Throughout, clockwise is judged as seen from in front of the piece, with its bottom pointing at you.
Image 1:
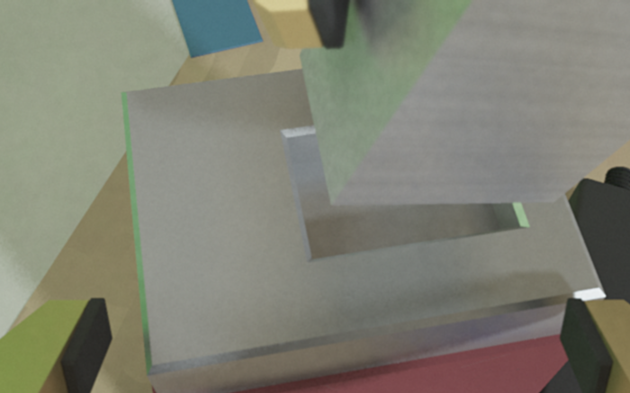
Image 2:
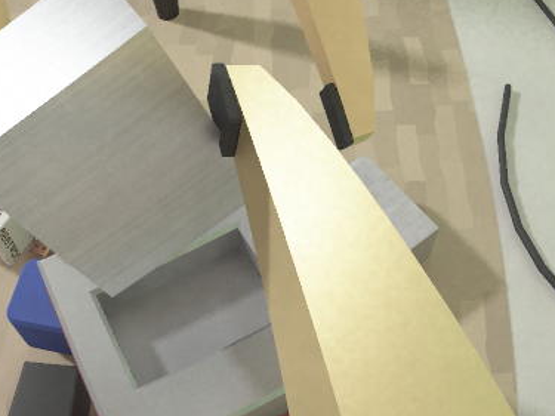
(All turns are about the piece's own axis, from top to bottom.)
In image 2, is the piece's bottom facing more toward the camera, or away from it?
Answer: Away
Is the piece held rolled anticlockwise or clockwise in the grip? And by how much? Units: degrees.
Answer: Clockwise, 20.9°
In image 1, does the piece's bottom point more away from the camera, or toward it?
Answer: Away
